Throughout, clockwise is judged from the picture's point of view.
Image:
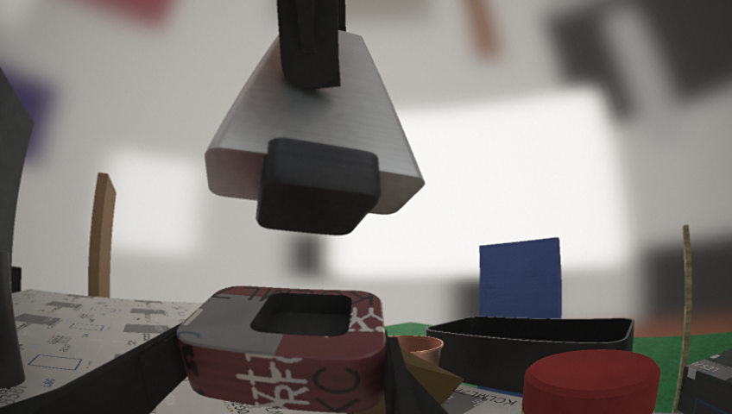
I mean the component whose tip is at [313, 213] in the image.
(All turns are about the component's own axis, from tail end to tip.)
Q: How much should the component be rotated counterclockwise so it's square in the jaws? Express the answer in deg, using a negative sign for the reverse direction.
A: +22
